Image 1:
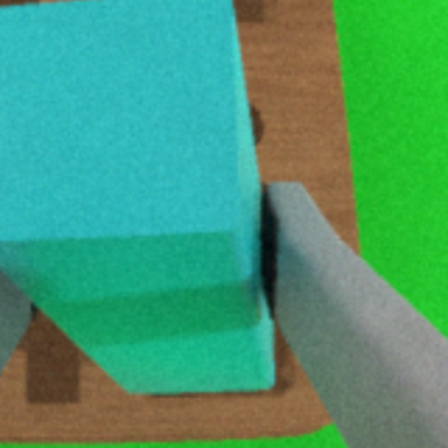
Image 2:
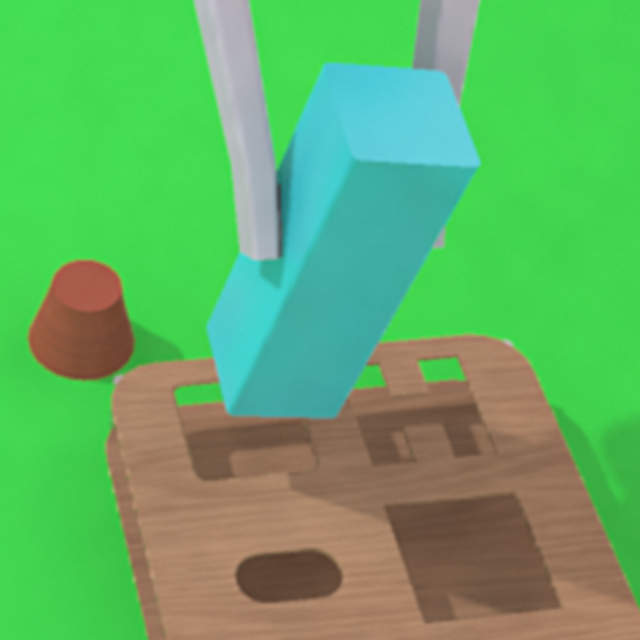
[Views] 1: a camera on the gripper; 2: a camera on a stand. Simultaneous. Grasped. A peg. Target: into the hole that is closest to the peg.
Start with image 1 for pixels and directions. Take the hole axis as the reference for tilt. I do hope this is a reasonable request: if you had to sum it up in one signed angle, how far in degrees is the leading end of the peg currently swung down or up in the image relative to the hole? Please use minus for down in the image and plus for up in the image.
-2.9°

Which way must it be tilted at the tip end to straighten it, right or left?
left

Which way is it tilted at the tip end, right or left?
right

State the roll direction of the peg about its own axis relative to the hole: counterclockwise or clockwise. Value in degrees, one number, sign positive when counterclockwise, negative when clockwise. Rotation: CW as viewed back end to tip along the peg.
-1.4

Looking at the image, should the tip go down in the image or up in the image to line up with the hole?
Up

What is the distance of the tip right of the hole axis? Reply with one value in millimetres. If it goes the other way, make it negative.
-6

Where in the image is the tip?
(197, 318)

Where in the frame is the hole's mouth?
(216, 323)

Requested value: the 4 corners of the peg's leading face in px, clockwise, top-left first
(124, 251), (269, 244), (274, 389), (122, 393)

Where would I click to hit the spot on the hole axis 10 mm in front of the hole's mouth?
(218, 316)

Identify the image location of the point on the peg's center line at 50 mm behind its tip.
(168, 256)

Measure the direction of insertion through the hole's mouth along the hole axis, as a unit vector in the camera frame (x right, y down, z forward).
[-0.01, 0.40, 0.91]

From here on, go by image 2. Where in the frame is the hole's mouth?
(244, 425)

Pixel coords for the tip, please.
(271, 369)

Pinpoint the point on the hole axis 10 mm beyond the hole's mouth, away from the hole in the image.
(248, 406)

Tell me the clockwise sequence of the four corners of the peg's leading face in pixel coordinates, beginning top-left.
(205, 322), (313, 326), (339, 418), (227, 415)

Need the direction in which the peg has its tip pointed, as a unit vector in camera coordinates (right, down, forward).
[-0.21, 0.63, 0.74]

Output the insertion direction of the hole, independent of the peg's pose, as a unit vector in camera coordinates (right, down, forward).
[-0.05, 0.67, 0.74]

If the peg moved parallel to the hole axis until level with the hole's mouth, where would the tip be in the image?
(261, 416)

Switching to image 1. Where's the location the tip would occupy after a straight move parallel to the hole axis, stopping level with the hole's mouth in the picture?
(193, 336)
